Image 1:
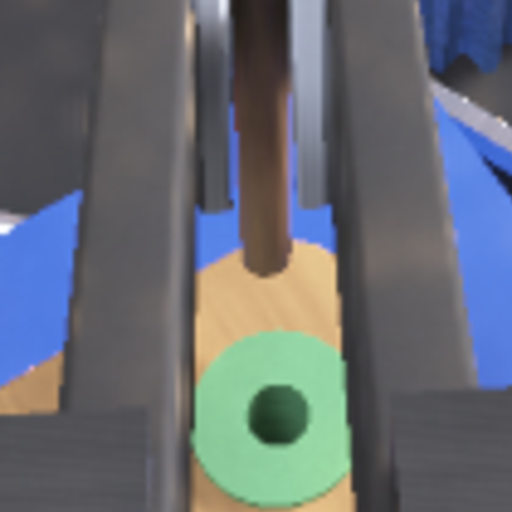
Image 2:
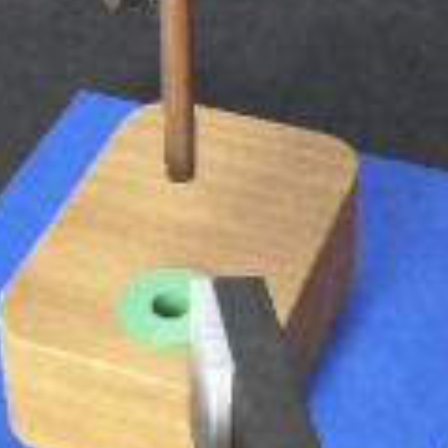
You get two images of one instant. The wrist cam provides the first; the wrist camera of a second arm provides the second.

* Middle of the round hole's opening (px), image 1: (278, 415)
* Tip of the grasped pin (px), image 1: (266, 253)
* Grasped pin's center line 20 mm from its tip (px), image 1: (263, 145)
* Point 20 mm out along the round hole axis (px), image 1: (276, 327)
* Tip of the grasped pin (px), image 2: (180, 173)
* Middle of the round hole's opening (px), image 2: (170, 305)
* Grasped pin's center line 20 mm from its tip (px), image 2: (177, 66)
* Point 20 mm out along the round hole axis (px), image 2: (166, 212)
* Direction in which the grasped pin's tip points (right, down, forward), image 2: [0.03, 0.82, 0.58]
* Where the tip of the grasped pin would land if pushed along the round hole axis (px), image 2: (185, 312)
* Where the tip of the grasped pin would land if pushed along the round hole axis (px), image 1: (269, 387)
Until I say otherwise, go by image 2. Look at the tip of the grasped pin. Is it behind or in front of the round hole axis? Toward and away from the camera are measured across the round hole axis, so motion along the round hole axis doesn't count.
In front
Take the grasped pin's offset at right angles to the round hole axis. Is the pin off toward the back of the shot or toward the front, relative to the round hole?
Toward the front
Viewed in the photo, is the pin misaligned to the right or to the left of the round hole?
Right
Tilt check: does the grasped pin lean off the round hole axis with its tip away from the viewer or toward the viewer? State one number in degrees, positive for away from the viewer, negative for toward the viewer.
0
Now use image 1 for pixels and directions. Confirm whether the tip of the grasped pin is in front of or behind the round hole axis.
Behind
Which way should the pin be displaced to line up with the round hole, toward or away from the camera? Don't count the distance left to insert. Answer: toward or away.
toward
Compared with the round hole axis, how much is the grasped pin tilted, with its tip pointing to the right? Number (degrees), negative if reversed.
0
